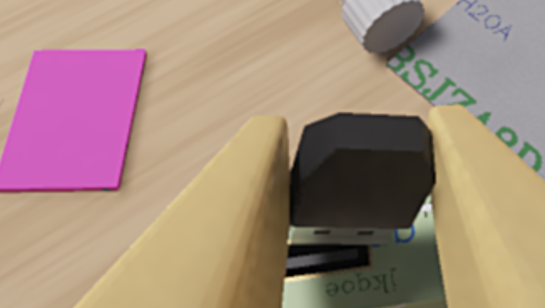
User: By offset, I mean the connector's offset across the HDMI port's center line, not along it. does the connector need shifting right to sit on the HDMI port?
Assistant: no

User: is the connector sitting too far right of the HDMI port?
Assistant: yes

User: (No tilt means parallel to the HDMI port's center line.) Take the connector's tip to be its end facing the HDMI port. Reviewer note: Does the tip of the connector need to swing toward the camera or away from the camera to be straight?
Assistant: The tip needs to swing 3° toward the camera.

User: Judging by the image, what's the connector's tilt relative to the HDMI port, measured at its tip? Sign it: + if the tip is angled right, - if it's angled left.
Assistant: -11°

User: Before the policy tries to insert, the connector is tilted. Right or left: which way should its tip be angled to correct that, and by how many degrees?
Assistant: Right, 11 degrees

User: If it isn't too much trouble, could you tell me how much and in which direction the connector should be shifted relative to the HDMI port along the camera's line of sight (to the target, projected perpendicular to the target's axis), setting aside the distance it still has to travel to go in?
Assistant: 2 mm toward the camera

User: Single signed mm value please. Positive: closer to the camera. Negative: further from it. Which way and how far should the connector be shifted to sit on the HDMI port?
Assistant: 2

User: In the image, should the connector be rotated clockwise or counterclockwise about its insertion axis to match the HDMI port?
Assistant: counterclockwise

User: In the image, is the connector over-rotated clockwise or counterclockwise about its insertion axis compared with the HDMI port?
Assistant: clockwise
